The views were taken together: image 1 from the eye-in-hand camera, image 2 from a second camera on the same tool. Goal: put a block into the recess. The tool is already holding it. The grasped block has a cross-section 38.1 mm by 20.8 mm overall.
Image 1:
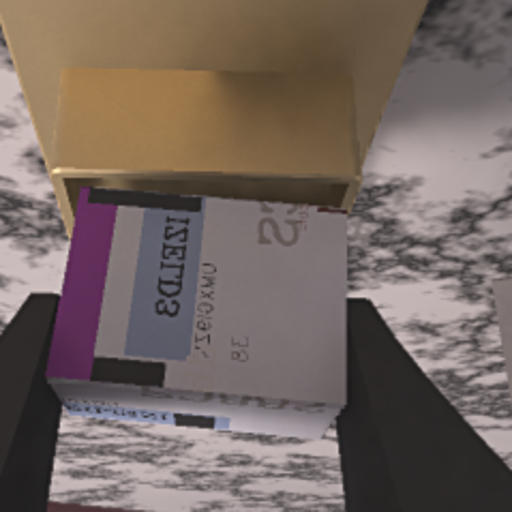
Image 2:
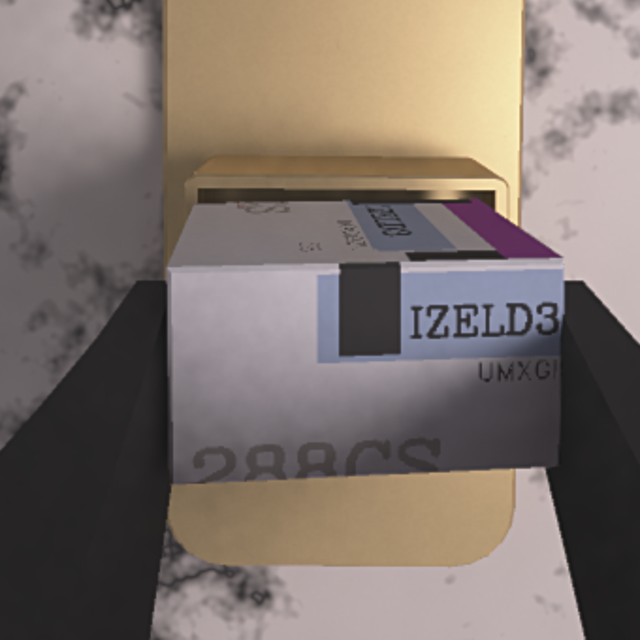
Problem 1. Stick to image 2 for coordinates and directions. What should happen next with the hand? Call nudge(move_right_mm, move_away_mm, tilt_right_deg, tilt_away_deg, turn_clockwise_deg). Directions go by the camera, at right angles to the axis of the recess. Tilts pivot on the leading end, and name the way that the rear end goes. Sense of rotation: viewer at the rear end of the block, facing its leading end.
nudge(1.2, 0.3, -4, -1, 0)
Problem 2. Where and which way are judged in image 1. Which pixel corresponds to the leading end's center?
(212, 226)
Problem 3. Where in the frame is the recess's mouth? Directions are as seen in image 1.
(204, 216)
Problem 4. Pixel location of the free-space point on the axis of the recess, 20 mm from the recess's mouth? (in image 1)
(202, 342)
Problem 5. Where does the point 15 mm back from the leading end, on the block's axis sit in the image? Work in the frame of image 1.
(203, 319)
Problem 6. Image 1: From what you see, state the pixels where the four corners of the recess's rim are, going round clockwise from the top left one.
(62, 177), (349, 183), (324, 249), (81, 244)
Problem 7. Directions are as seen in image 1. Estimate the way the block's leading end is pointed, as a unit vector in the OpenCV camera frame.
[0.09, -0.87, 0.48]
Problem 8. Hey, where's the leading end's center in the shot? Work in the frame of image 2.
(337, 276)
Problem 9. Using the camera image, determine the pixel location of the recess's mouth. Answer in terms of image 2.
(346, 274)
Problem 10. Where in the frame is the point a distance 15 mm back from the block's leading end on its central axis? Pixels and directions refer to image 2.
(352, 318)
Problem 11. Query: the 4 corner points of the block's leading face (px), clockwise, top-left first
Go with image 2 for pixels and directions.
(198, 205), (473, 201), (471, 344), (199, 353)
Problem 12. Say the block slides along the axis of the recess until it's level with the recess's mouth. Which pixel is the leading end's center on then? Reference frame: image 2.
(337, 272)
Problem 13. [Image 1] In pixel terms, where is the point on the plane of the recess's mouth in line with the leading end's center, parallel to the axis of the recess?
(212, 217)
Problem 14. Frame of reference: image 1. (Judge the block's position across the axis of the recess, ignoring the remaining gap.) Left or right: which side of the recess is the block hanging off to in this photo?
right
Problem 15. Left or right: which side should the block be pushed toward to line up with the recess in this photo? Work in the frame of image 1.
left
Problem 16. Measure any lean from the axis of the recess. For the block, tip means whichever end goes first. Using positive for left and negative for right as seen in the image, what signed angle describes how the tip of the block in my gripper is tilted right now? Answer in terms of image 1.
-4°
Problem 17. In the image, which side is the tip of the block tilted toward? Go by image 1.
Right
